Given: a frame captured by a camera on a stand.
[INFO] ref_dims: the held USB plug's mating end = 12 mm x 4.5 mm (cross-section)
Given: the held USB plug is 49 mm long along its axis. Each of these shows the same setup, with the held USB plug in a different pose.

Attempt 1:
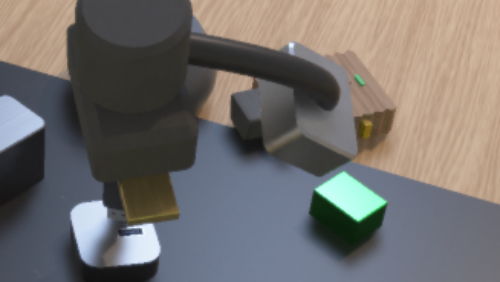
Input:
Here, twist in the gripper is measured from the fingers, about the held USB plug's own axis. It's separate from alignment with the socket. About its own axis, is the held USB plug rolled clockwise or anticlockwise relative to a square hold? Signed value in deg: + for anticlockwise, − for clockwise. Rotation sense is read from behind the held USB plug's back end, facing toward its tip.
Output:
-24
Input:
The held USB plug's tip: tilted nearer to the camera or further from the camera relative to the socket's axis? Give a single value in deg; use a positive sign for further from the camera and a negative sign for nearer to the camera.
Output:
14
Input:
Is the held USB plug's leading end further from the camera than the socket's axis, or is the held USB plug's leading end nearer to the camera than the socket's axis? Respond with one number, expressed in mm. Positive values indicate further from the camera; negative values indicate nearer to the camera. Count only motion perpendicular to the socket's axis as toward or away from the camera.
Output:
8.4
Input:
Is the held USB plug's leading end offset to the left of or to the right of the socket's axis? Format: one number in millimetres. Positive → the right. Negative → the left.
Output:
-6.2
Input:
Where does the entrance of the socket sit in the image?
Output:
(130, 232)
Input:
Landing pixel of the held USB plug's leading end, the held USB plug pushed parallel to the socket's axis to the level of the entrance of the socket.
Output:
(119, 219)

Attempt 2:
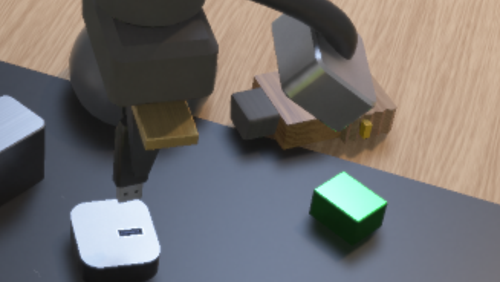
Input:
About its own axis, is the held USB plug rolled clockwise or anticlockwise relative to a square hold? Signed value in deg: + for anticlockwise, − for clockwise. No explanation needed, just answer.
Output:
9
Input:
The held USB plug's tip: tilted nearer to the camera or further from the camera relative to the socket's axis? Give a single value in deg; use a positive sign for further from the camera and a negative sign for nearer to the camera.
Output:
0
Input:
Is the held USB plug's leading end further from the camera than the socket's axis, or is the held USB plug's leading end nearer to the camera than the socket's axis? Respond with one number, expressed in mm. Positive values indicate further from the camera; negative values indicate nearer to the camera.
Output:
-1.7
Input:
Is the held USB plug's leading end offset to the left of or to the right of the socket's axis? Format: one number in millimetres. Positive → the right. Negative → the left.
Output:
-2.2
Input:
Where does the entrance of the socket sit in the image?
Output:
(130, 232)
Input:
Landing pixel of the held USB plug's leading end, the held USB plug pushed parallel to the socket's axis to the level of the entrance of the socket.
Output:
(126, 234)
